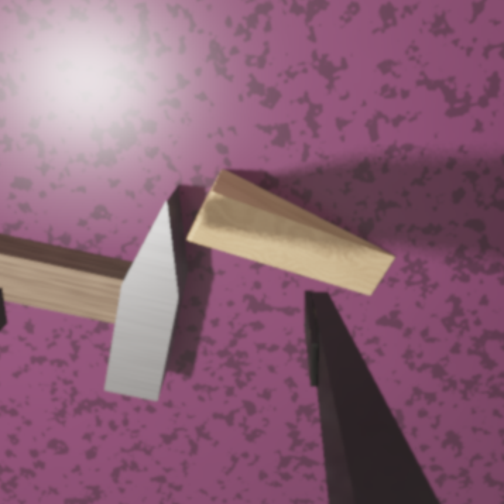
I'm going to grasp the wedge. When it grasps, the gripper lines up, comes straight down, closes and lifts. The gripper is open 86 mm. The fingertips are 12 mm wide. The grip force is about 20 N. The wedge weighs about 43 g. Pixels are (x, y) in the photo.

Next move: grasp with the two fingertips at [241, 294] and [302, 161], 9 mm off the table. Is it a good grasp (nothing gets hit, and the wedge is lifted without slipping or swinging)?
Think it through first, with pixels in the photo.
Way in: clear.
The fingers overlap it by 23 mm from their tips.
Width at the pads: 27 mm
Once gripped, the pads press on it head-on.
Weight: about 43 g
Center of mass: [272, 229], 0 mm horizontally from the middle of where it's gripped
The pads can hold that.
Answer: Yes
